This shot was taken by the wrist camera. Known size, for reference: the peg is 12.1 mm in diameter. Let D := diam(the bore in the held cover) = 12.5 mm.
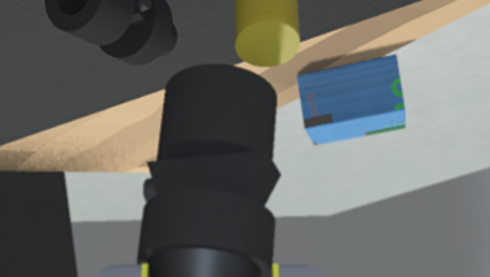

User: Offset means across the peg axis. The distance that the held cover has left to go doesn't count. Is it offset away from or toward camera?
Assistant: Away

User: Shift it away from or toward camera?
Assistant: Toward

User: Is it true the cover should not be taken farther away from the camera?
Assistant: Yes

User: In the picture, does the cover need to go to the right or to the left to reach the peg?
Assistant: It needs to go to the right.

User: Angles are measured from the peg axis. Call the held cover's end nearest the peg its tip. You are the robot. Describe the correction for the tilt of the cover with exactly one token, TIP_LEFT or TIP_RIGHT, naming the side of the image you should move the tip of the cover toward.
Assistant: TIP_LEFT

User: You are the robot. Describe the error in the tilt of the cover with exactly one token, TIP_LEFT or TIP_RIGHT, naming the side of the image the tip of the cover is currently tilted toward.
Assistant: TIP_RIGHT

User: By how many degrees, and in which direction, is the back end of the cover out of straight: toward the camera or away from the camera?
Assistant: 8°, away from the camera

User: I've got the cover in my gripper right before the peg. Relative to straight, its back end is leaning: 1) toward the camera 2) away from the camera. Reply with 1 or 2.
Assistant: 2
